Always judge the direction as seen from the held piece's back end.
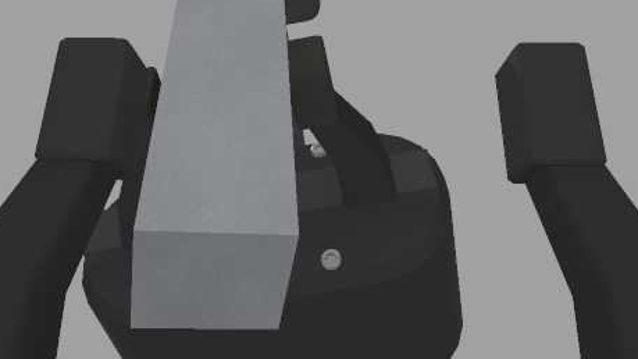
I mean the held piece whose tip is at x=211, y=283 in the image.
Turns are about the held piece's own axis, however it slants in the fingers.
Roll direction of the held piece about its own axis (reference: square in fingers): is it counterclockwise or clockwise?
counterclockwise

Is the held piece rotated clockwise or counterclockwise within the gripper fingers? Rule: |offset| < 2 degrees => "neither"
counterclockwise
